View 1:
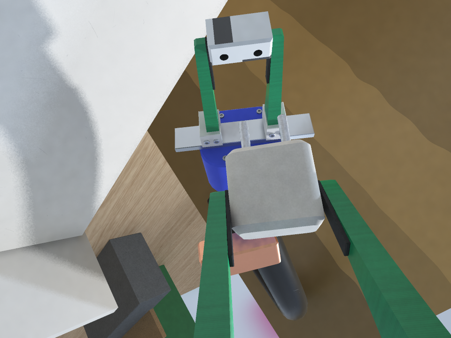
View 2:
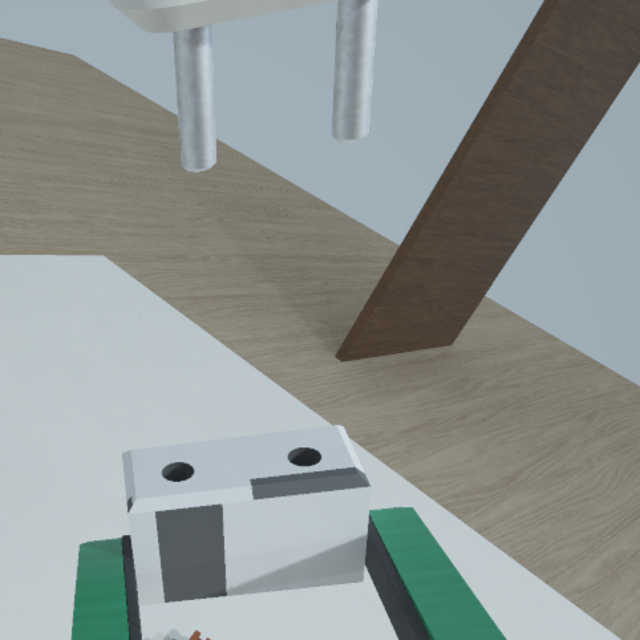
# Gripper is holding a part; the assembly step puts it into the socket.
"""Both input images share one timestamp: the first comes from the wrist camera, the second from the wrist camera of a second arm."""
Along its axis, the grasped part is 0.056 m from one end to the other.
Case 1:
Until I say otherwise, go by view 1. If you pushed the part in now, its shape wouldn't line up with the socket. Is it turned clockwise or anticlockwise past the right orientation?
It's turned anticlockwise past it.
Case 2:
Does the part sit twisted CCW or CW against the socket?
It sits twisted 6° CCW.
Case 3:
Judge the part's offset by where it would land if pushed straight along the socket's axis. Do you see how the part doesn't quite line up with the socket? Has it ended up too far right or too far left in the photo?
It's ended up too far right.
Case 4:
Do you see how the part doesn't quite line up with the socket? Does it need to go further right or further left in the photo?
It needs to go further left.
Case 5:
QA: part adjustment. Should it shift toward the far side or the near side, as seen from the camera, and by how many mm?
Far side, 3.3 mm
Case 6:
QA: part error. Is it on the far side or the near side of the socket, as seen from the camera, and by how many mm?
Near side, 3.3 mm
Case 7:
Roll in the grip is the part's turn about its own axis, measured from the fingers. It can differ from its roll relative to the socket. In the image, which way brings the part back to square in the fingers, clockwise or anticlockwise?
clockwise
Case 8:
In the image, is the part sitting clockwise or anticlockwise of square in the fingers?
anticlockwise
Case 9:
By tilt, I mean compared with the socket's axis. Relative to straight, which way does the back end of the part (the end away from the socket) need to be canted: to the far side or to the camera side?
Camera side
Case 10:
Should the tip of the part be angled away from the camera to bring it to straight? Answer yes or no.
yes
